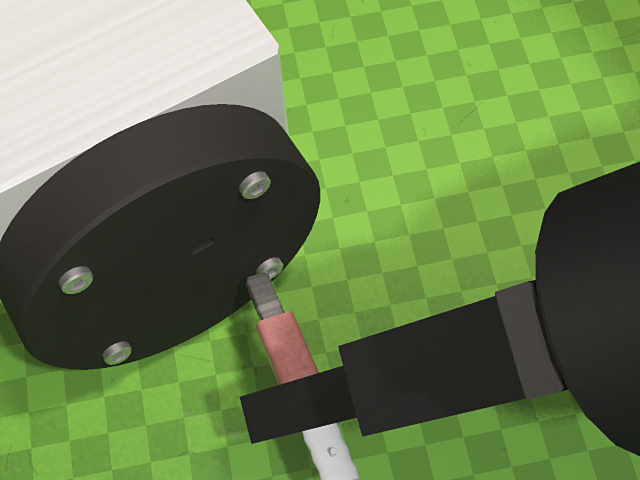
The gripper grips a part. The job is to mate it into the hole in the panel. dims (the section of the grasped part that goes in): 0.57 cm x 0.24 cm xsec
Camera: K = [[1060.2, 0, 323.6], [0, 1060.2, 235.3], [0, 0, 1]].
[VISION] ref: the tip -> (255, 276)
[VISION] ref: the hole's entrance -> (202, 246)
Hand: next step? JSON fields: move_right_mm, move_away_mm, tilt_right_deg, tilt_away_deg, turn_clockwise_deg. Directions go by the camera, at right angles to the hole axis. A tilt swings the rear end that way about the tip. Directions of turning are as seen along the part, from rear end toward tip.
{"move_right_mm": -6.3, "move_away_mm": -21.0, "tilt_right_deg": 9, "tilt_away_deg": 0, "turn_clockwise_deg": -9}

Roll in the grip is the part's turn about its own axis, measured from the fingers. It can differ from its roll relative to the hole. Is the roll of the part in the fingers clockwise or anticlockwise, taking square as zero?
anticlockwise

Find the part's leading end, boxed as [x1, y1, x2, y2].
[246, 272, 265, 280]

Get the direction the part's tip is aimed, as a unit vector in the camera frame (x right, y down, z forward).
[-0.38, -0.82, 0.42]

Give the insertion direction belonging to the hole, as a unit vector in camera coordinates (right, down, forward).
[-0.52, -0.75, 0.41]

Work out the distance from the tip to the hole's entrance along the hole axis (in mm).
3

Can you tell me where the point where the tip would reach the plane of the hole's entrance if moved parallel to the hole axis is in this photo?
(249, 266)

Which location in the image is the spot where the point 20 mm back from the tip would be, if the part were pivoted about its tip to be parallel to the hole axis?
(300, 346)

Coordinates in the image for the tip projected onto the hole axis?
(208, 257)
